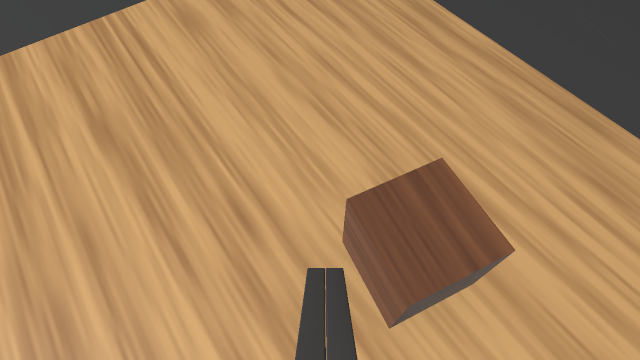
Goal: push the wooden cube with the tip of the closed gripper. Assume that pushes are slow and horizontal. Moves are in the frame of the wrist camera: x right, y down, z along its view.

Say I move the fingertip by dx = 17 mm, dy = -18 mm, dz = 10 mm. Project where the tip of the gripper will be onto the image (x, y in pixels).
(366, 234)

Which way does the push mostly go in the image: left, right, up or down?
up

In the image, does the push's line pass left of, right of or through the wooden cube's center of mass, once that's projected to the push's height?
Left of it

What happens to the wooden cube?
It slides, and turns clockwise by about 20° (seen from above).

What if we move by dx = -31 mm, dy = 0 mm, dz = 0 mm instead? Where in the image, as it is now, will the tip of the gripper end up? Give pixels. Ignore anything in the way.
(241, 286)

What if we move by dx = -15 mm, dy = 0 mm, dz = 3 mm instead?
(286, 284)

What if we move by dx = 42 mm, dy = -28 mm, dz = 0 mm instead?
(437, 210)

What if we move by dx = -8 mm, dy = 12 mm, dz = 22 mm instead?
(305, 299)

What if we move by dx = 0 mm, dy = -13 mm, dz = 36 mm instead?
(324, 237)

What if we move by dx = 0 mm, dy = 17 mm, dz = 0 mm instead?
(325, 331)
